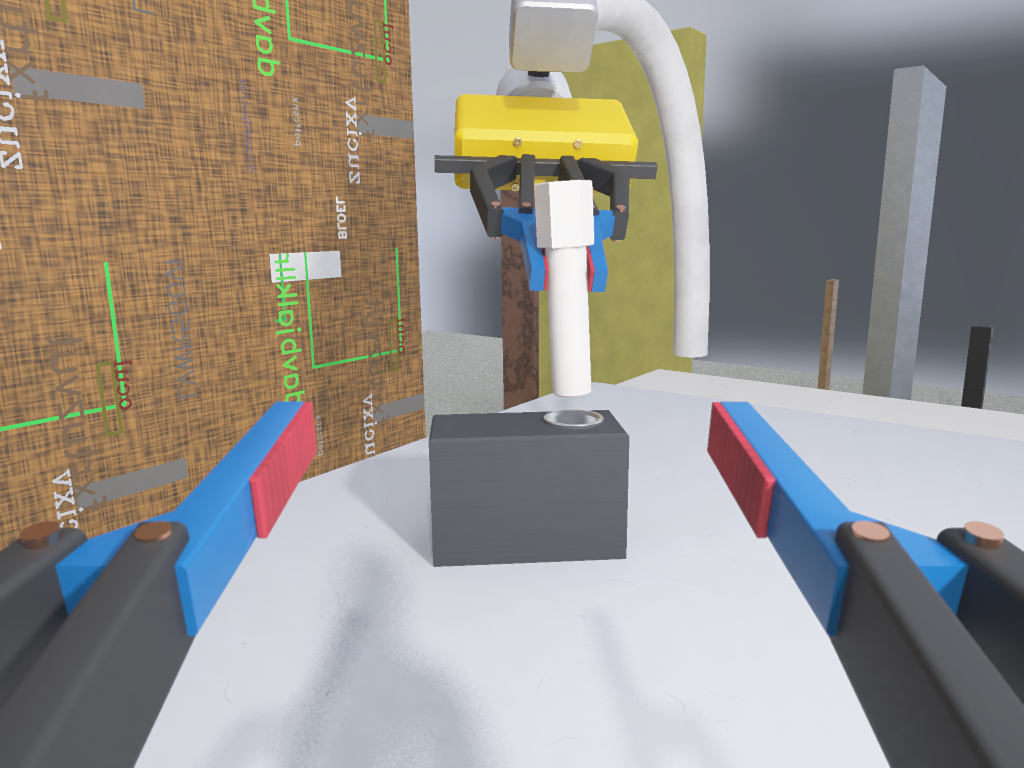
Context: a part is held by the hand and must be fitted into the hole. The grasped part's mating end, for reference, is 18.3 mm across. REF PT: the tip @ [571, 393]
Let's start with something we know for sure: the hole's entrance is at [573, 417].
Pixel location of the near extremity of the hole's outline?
[573, 423]
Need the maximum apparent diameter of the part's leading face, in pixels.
35
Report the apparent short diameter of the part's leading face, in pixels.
8
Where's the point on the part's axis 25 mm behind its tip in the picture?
[569, 340]
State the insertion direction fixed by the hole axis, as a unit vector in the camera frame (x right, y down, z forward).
[0.01, 0.98, 0.22]
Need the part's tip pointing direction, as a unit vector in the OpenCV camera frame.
[0.06, 0.97, 0.23]
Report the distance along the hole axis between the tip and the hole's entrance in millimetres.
10.7 mm
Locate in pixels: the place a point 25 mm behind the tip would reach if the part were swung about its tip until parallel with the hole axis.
[572, 340]
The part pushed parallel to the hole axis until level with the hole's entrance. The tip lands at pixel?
[571, 415]
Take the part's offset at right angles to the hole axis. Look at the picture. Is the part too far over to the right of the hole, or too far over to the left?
left
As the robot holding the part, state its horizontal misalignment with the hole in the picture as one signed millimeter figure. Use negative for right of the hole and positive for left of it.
+0.8 mm
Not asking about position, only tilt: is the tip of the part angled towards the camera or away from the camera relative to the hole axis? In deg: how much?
1° away
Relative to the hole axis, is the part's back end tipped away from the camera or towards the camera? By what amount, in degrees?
1° towards
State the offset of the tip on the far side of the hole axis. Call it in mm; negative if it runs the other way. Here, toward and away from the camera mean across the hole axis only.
3.5
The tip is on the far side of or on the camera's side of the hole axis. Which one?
Far side
